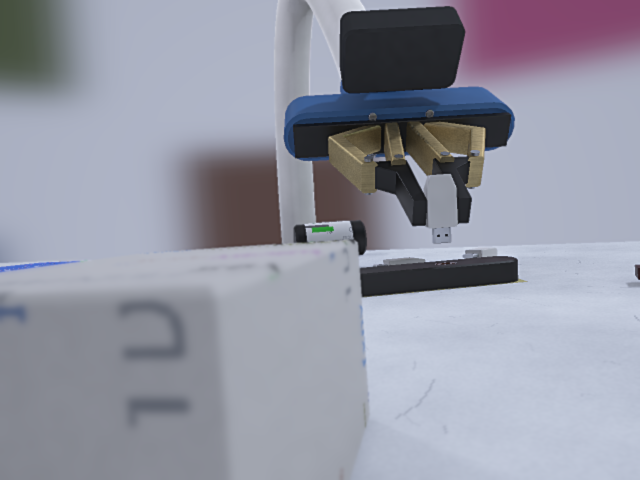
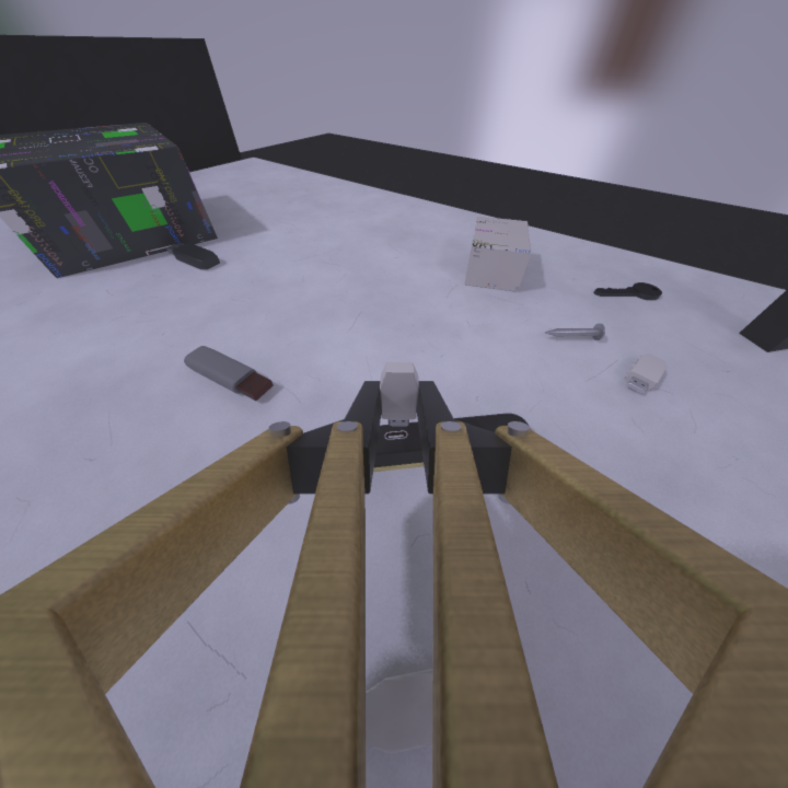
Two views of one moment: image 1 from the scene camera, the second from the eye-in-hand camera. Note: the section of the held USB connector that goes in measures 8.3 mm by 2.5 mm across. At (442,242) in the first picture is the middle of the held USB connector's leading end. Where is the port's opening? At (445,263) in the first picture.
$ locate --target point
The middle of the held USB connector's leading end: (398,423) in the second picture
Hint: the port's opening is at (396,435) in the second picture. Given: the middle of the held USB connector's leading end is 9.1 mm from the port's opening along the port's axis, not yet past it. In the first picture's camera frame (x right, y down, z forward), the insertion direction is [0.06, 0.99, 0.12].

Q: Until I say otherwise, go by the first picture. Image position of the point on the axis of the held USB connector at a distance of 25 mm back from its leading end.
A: (439,185)
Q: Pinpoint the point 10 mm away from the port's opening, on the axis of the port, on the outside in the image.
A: (445,241)
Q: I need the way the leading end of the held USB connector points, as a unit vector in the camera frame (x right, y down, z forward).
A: [0.07, 0.99, 0.10]
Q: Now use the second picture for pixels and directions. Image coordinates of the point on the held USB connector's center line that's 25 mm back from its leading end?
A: (399,378)
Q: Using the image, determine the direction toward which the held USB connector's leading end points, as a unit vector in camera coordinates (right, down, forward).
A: [-0.01, 0.70, 0.72]
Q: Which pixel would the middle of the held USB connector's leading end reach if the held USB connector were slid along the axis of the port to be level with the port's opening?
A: (398,437)
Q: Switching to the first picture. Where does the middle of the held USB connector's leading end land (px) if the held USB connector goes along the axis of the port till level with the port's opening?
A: (442,263)
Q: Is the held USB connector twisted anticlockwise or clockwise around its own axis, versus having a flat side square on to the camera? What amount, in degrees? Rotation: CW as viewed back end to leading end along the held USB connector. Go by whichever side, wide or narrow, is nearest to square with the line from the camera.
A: Anticlockwise, 14.5°
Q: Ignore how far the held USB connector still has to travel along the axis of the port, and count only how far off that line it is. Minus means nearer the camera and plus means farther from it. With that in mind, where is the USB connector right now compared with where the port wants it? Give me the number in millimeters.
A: +1.0 mm
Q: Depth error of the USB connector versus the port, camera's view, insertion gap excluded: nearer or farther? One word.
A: farther
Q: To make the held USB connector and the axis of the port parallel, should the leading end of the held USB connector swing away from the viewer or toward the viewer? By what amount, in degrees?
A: Away, 1.0°
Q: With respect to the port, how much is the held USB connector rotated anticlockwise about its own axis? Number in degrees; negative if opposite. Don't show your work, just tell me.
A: -7.2
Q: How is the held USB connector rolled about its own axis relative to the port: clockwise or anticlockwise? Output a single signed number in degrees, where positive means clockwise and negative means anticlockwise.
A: 7.2
